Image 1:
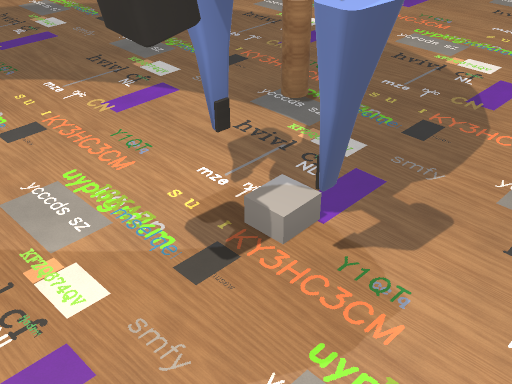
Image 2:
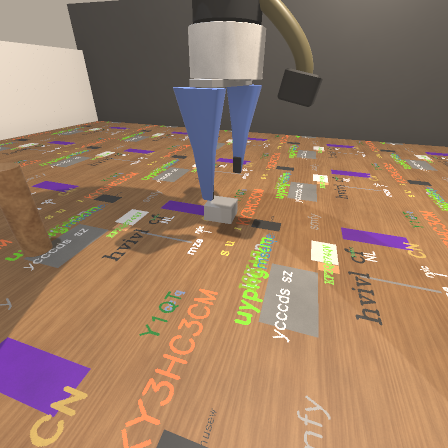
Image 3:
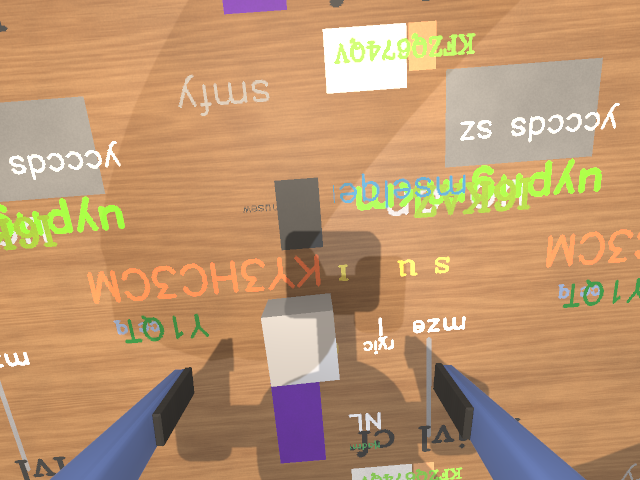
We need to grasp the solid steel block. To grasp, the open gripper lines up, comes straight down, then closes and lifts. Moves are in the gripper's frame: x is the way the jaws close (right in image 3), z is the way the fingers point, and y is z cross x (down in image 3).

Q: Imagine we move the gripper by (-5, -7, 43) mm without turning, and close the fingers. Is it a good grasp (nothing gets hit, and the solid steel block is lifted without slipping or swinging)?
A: Yes.

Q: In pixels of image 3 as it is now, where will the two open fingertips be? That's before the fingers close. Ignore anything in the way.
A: (219, 307) and (388, 305)

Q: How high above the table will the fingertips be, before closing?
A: 4 mm

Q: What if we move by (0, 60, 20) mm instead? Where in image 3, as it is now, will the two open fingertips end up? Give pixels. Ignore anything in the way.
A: (223, 466) and (405, 461)

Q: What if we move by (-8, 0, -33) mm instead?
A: (97, 478) and (459, 469)
